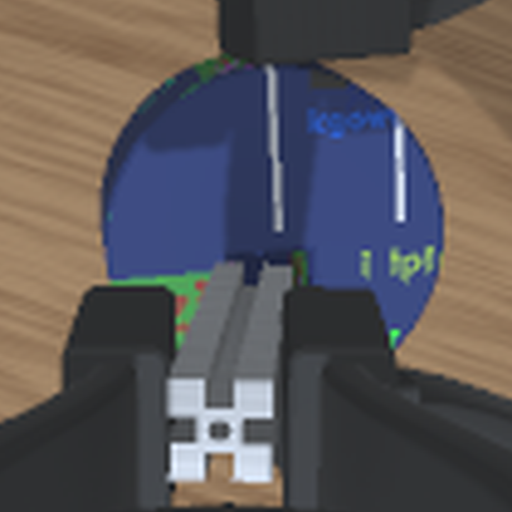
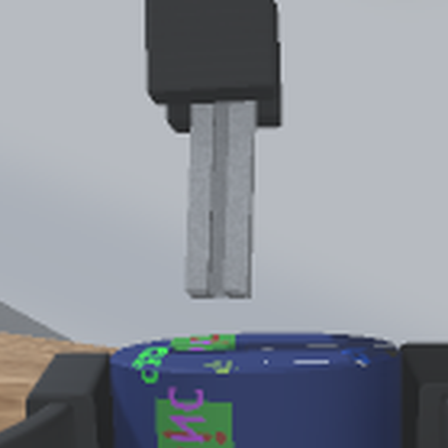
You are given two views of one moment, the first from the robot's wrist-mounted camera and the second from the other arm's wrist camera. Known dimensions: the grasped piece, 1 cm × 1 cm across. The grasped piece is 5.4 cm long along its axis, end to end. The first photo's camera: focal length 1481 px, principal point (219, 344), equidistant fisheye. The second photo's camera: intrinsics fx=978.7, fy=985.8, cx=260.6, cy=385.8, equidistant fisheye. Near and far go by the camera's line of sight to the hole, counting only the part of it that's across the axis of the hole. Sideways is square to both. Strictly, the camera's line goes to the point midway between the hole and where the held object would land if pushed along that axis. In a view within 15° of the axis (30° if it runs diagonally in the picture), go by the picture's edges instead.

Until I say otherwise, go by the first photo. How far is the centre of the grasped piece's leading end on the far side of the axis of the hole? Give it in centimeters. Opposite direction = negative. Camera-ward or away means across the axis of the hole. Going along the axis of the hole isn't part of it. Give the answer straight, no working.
-0.30

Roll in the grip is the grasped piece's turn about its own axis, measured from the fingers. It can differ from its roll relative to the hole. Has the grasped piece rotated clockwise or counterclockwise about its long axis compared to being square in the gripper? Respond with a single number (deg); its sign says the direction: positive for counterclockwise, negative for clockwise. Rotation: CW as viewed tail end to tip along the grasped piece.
0

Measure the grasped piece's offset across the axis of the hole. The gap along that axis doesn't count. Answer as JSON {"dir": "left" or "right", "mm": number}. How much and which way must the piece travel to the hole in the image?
{"dir": "right", "mm": 2.7}

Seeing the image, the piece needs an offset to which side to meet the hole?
The right

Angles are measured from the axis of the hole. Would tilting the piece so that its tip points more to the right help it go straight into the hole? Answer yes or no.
no

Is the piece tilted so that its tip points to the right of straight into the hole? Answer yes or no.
yes

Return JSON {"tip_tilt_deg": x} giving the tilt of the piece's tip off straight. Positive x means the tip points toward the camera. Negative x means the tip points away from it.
{"tip_tilt_deg": -7}

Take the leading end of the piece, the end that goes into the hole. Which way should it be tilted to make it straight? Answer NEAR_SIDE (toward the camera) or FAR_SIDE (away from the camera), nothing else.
NEAR_SIDE
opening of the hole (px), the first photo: (272, 295)
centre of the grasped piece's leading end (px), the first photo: (253, 302)
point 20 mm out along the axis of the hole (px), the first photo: (296, 337)
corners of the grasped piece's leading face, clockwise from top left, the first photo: (215, 263), (292, 265), (291, 340), (215, 338)
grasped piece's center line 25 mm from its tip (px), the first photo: (240, 352)
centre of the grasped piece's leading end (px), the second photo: (218, 294)
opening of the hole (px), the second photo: (209, 348)
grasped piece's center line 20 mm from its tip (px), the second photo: (222, 176)
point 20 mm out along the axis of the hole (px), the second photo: (205, 224)
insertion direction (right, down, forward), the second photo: [0.03, 0.99, 0.16]
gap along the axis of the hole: 0.84 cm
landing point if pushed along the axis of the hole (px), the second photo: (220, 345)
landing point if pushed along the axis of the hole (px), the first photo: (245, 285)
